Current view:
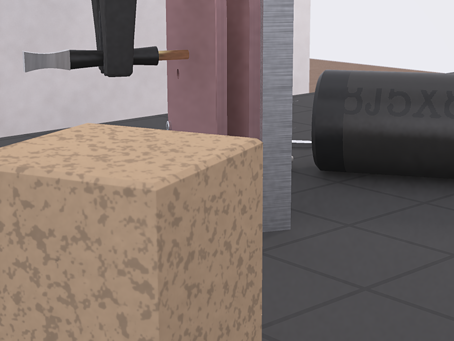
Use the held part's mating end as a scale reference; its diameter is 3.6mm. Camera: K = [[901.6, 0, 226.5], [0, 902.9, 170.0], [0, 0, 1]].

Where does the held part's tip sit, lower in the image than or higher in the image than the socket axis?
Higher
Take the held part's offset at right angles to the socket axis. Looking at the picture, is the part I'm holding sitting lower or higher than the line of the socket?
higher
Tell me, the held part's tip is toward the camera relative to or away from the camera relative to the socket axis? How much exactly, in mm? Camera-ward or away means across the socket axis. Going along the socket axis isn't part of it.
Toward, 28.1 mm
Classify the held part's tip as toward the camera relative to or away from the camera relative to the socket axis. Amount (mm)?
Toward, 28.1 mm
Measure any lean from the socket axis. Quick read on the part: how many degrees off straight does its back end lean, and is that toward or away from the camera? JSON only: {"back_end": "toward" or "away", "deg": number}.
{"back_end": "toward", "deg": 3}
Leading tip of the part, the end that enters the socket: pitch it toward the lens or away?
Toward the lens
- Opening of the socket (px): [178, 74]
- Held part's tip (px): [187, 54]
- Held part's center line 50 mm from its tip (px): [54, 60]
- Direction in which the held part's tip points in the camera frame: [0.94, -0.08, 0.34]
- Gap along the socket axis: 2.8 mm
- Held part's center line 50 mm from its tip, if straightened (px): [53, 59]
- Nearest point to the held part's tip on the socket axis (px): [171, 74]
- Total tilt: 3°
